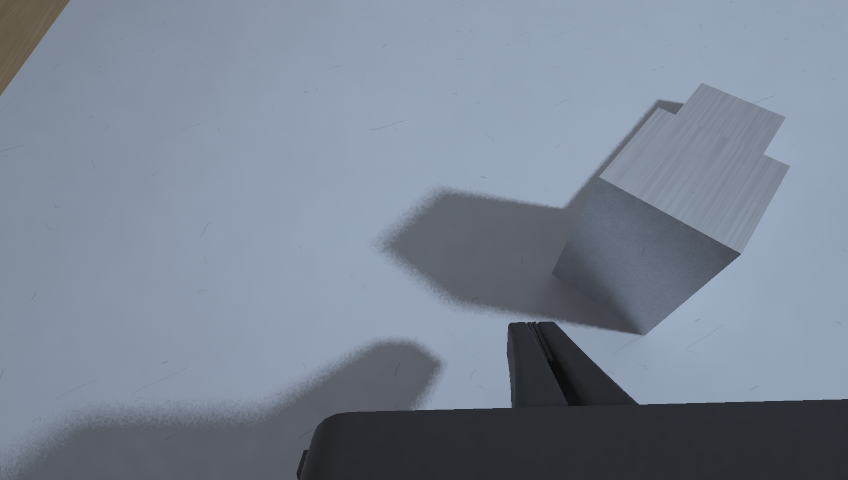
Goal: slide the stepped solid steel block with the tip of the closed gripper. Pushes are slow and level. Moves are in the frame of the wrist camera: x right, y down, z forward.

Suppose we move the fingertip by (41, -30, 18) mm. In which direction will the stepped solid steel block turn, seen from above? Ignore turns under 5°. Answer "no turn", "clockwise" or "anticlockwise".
no turn

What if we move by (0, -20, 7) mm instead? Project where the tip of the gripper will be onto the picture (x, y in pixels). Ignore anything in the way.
(524, 268)

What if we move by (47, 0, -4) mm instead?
(695, 340)

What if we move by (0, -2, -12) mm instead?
(541, 341)

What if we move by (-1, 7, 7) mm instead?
(522, 354)

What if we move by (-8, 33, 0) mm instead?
(502, 448)

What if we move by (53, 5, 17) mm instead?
(673, 340)

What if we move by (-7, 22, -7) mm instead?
(510, 421)
